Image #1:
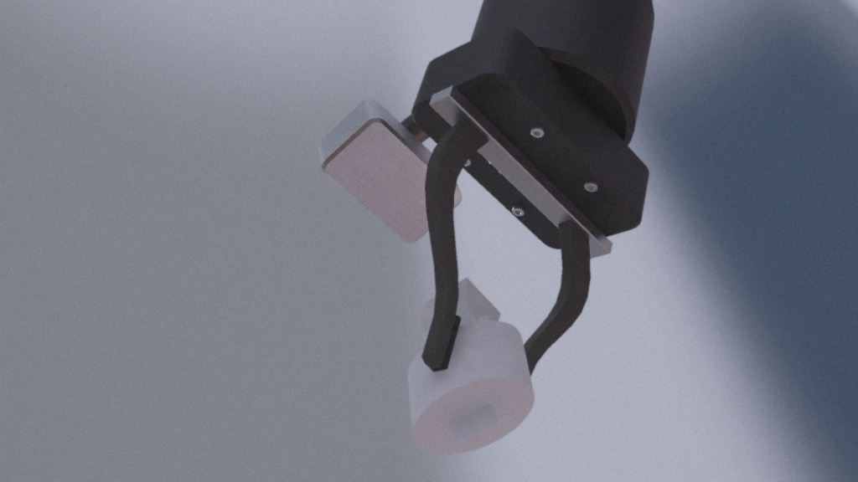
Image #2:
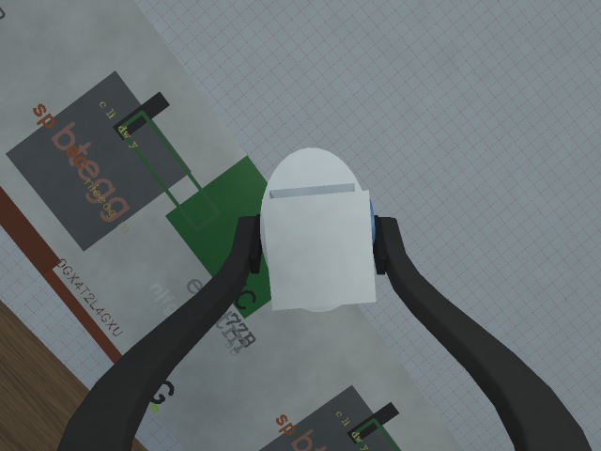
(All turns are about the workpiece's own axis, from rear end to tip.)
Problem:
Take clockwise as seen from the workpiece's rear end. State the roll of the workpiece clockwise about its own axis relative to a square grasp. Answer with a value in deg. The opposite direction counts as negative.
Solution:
-5

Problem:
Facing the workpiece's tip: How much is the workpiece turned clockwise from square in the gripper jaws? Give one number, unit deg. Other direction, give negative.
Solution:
5
